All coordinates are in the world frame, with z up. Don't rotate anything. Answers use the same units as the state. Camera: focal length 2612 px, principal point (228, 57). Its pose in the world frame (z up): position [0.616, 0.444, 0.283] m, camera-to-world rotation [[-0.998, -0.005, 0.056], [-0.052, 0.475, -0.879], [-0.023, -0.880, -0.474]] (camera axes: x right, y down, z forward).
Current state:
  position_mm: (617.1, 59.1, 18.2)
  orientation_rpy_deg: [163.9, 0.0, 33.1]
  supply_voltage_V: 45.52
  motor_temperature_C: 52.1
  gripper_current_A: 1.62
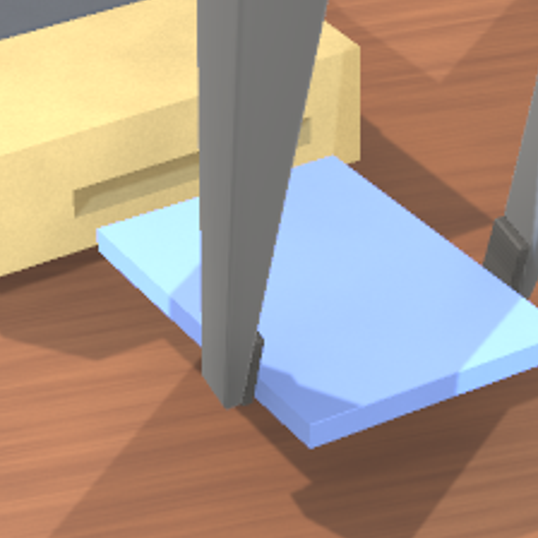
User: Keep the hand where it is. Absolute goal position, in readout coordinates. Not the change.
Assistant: (617.1, 59.1, 18.2)
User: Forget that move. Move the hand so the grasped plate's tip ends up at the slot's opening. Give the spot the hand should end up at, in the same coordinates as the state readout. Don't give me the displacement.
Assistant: (622.1, 49.0, 20.2)
